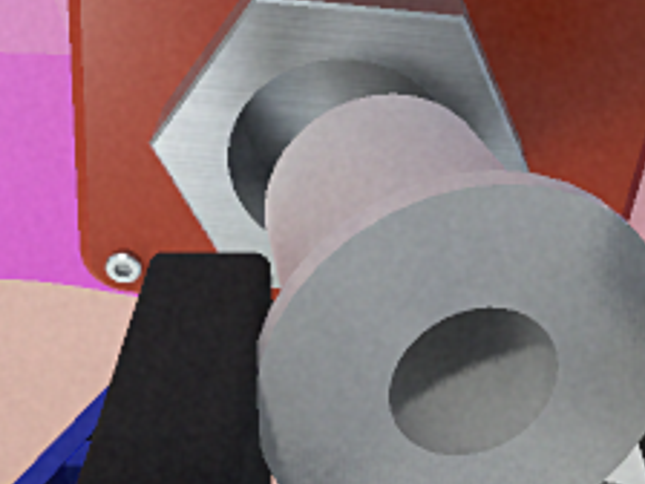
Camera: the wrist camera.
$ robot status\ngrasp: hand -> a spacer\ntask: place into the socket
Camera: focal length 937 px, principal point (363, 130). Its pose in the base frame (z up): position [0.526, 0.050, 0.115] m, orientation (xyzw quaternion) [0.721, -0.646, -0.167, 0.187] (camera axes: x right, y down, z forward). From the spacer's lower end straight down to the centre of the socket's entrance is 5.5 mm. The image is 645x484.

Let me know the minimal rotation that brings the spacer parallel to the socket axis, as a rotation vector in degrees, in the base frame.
[-12, -8, 0]

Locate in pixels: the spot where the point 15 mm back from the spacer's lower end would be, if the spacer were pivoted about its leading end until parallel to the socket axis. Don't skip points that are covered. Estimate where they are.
(384, 312)

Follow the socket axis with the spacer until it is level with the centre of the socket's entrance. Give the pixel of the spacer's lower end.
(380, 172)

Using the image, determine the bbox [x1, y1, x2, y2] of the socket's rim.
[228, 59, 457, 256]

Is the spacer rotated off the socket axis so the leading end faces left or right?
left

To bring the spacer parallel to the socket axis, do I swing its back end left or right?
left

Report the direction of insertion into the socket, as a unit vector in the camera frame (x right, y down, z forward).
[0.00, -0.49, 0.87]

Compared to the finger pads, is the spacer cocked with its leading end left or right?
left

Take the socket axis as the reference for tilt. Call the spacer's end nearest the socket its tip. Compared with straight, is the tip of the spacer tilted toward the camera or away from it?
The tip is tilted 7° away from the camera.

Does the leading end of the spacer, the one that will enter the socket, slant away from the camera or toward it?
away

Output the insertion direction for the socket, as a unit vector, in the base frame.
[0.00, 0.00, -1.00]

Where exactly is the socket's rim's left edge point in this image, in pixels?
(227, 163)

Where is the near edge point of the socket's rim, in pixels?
(341, 59)

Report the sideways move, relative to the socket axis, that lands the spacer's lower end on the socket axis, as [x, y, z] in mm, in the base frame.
[0.6, 3.7, 0.0]

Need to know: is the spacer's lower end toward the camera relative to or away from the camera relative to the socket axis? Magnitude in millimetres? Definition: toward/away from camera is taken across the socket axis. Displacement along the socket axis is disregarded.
1.0 mm away

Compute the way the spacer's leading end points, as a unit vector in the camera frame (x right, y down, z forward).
[-0.21, -0.37, 0.90]

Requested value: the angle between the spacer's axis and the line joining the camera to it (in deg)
30

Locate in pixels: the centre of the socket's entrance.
(342, 163)

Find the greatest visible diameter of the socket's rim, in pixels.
229

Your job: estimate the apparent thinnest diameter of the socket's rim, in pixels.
196

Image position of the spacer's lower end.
(381, 204)
